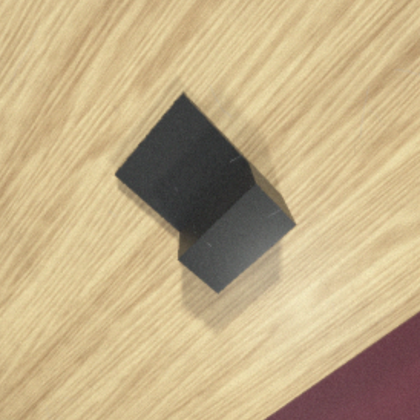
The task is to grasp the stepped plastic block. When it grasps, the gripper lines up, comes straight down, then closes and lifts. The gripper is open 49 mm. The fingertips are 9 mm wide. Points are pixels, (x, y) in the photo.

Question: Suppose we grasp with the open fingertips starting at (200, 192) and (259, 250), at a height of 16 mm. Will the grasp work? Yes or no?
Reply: Yes
